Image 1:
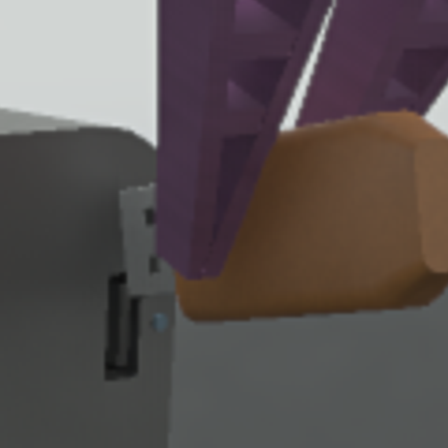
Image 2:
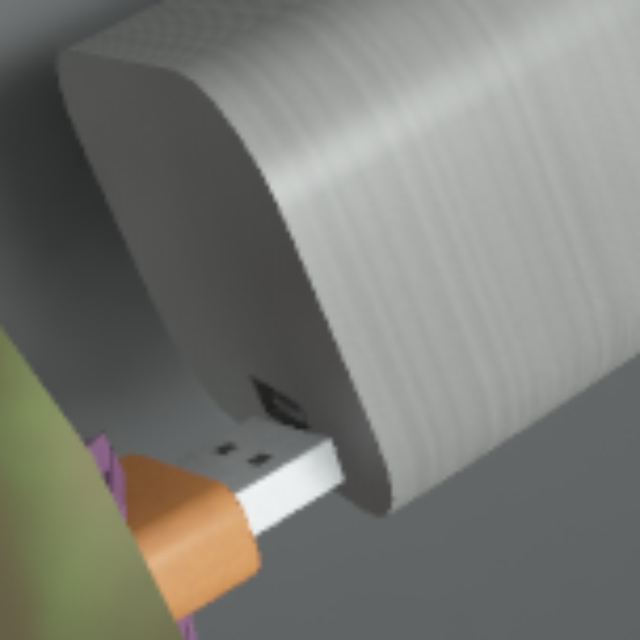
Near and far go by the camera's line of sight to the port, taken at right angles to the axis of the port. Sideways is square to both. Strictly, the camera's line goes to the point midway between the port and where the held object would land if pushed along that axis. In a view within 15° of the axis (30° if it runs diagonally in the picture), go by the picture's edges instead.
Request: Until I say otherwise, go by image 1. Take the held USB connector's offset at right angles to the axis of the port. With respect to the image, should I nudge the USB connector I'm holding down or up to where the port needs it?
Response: down
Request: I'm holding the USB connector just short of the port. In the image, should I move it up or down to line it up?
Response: down
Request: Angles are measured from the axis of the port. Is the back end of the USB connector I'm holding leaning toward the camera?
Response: Yes.
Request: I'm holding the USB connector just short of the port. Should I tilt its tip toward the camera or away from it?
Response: Toward the camera.
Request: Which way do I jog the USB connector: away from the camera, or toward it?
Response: away
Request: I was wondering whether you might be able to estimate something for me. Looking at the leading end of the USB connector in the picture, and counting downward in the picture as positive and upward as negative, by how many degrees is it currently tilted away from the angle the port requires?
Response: +10.9°
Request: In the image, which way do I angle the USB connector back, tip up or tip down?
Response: Tip up
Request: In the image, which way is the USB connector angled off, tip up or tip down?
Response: Tip down
